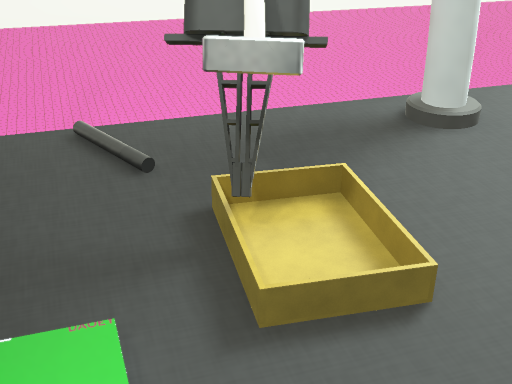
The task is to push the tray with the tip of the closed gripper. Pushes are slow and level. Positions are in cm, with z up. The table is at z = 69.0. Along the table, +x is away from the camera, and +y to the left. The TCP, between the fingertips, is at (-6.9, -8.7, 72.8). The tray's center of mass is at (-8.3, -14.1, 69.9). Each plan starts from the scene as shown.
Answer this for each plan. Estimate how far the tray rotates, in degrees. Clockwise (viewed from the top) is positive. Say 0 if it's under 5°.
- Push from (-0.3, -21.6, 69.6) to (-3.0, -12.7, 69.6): -29
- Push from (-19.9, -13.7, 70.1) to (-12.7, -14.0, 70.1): 0
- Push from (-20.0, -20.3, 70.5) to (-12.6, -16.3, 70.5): 0
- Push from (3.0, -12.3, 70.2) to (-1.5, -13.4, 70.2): 0
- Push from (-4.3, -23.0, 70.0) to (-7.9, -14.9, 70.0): 0
